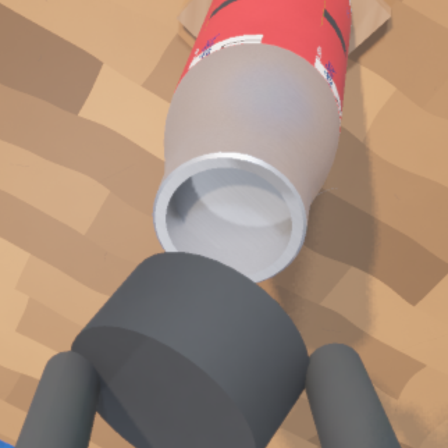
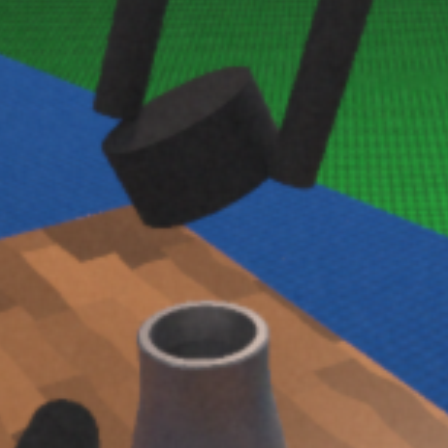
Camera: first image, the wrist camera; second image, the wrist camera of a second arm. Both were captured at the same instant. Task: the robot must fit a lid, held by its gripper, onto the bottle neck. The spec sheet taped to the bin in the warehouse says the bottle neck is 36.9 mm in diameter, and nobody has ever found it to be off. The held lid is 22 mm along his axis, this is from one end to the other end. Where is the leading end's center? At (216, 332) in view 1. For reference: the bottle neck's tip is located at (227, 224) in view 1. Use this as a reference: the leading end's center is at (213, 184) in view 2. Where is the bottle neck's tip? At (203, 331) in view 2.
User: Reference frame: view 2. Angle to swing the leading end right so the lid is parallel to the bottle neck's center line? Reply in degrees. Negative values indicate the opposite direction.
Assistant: -24

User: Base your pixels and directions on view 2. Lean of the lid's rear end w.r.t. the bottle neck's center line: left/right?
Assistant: Left

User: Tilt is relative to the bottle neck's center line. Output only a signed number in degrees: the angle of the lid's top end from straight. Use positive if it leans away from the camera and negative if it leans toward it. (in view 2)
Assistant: 3

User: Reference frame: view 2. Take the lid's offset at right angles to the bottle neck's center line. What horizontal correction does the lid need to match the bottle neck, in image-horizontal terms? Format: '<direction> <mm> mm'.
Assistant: left 4.5 mm
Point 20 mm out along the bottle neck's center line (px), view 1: (215, 272)
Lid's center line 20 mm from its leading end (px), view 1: (163, 402)
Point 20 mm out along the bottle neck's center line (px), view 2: (200, 267)
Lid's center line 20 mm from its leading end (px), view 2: (177, 114)
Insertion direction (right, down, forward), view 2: [0.03, 0.82, 0.58]
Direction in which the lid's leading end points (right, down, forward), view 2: [0.43, 0.76, 0.49]
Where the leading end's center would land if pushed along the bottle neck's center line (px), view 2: (219, 331)
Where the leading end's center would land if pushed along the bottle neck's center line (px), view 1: (244, 216)

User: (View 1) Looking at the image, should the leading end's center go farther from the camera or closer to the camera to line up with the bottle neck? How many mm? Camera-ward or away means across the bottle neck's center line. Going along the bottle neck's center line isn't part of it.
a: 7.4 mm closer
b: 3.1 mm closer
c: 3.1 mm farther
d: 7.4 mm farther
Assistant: c

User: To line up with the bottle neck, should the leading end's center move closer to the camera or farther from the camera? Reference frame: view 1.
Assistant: Farther

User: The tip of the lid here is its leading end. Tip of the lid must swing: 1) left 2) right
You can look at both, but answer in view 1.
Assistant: 1

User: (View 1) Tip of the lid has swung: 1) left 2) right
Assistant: 2

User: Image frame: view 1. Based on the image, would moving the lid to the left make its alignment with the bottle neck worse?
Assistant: No
